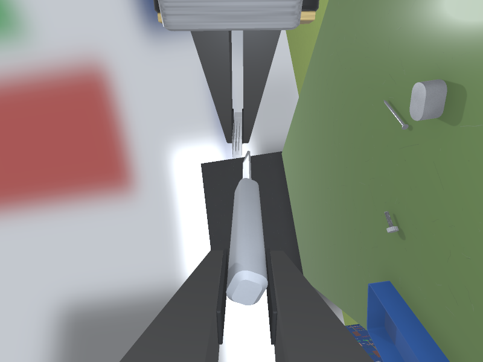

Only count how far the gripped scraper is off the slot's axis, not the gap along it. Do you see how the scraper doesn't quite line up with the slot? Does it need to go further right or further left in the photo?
It needs to go further left.
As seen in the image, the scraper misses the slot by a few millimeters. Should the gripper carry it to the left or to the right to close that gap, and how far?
To the left, 7.7 mm
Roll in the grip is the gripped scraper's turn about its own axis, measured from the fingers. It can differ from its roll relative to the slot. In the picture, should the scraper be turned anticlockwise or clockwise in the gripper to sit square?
anticlockwise
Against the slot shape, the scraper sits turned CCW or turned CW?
CW
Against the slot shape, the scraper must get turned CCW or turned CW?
CCW
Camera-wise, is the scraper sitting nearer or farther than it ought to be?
farther
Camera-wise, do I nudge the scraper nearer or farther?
nearer
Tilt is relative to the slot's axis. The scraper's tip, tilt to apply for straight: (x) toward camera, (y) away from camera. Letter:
x
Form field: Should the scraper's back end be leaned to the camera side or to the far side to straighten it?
The back end should be leaned 12.6° to the far side.
